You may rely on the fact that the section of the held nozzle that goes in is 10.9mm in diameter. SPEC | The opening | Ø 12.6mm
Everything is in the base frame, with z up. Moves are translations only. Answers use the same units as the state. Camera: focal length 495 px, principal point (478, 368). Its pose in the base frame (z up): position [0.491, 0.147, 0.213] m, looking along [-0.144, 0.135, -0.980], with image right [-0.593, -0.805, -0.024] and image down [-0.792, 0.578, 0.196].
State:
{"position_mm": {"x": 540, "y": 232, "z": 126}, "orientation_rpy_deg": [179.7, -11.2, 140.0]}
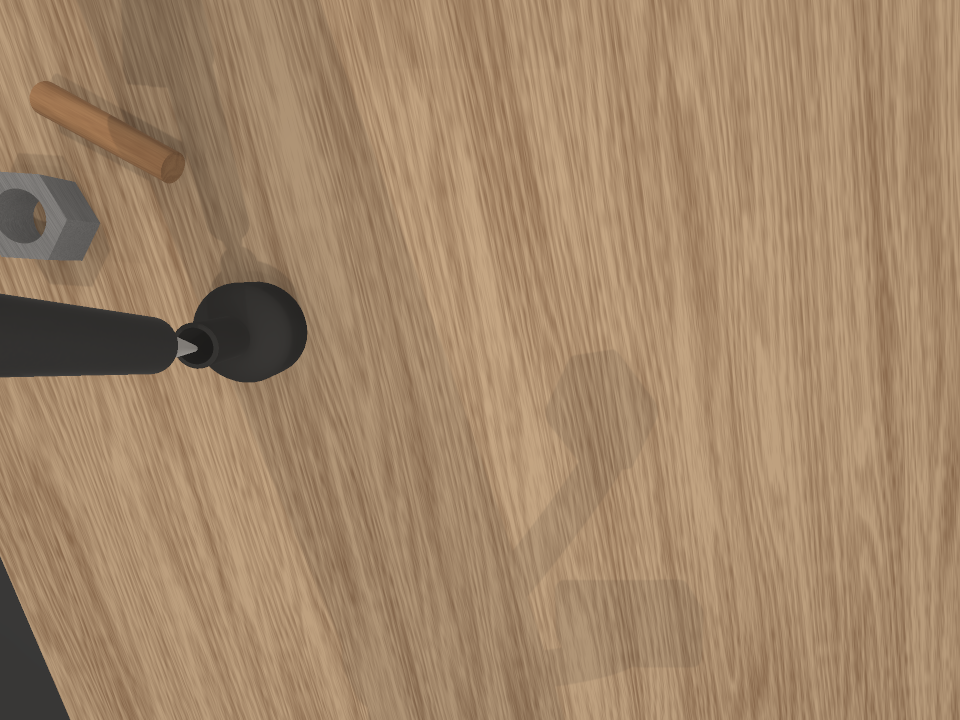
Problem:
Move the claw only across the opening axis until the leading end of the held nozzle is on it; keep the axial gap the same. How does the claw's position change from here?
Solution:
{"x": 1, "y": -1, "z": 0}
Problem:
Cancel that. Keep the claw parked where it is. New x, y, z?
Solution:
{"x": 540, "y": 232, "z": 126}
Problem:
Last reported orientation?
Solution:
[179.7, -11.2, 140.0]
